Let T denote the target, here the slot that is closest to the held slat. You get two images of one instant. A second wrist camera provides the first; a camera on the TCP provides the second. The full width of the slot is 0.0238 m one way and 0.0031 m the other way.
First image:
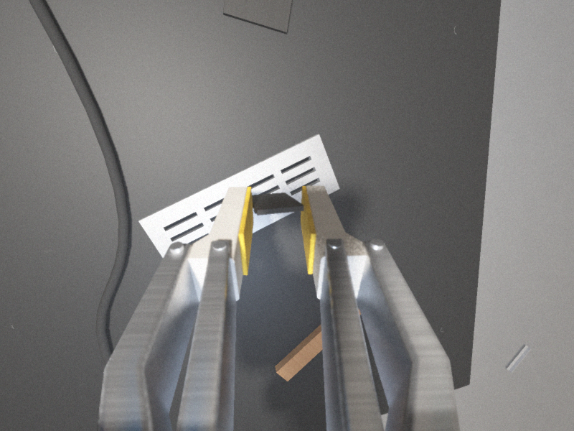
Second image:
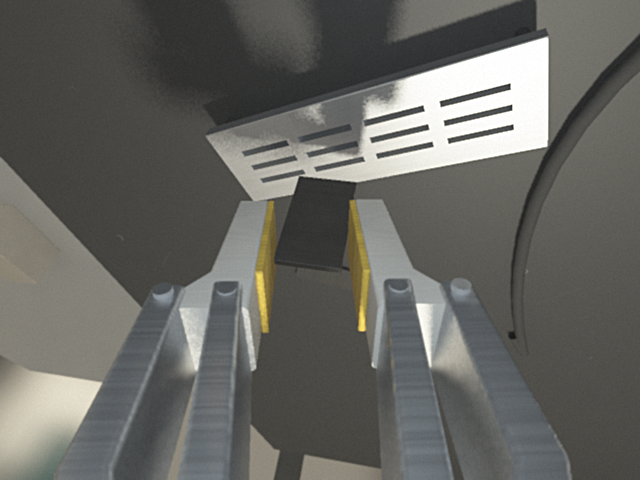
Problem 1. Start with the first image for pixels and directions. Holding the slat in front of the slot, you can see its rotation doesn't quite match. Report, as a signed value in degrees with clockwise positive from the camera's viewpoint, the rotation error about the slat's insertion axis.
+22.0 degrees
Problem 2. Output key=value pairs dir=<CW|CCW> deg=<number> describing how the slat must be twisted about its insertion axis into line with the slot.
dir=CCW deg=22.0
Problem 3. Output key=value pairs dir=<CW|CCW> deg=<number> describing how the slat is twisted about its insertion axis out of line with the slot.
dir=CW deg=22.0
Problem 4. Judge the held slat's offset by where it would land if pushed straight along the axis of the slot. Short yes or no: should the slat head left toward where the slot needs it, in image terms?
No
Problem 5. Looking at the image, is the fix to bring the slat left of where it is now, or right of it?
The fix is to bring it right.
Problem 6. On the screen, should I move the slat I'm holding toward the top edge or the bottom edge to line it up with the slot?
bottom
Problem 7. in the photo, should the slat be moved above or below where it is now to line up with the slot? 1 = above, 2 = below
2
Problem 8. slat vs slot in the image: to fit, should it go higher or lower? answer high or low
low
